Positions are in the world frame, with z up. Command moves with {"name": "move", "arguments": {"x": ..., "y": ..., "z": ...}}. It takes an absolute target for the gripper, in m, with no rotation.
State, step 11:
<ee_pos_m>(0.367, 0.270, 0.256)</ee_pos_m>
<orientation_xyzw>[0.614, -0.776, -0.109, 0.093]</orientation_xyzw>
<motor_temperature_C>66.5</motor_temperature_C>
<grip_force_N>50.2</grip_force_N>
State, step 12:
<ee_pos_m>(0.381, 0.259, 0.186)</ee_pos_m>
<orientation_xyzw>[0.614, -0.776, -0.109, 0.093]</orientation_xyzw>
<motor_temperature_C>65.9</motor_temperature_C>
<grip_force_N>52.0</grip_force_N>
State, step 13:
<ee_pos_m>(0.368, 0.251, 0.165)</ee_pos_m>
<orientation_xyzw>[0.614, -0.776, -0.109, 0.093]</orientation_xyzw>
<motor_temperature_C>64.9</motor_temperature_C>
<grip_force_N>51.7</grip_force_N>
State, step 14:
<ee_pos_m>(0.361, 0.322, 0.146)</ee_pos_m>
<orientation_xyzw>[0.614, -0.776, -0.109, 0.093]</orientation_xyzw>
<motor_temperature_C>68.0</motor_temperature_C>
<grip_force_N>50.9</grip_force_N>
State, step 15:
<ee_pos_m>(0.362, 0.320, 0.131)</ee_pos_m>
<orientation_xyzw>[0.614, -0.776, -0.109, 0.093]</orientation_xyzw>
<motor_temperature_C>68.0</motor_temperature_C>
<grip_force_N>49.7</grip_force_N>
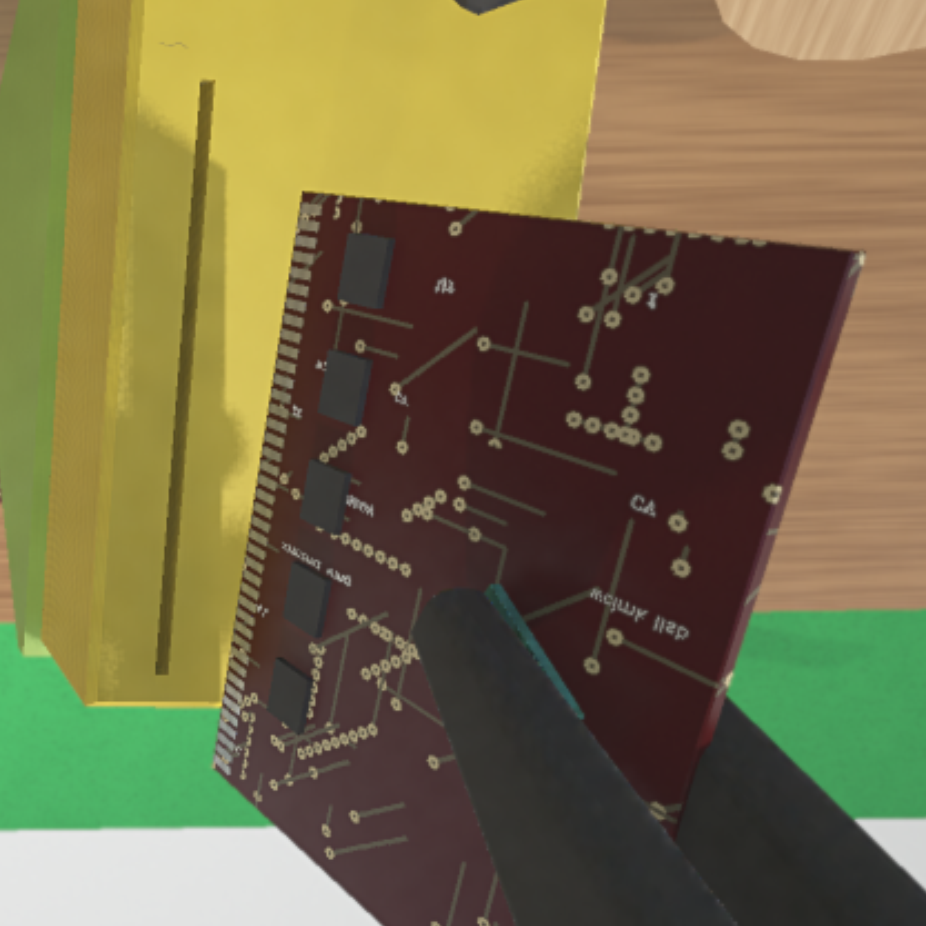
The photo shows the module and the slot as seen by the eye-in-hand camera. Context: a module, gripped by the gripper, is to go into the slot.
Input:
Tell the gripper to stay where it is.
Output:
{"name": "move", "arguments": {"x": 0.362, "y": 0.320, "z": 0.131}}
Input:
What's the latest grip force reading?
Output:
49.7 N
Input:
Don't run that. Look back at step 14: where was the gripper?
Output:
(0.361, 0.322, 0.146)
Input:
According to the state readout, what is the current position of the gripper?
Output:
(0.362, 0.320, 0.131)
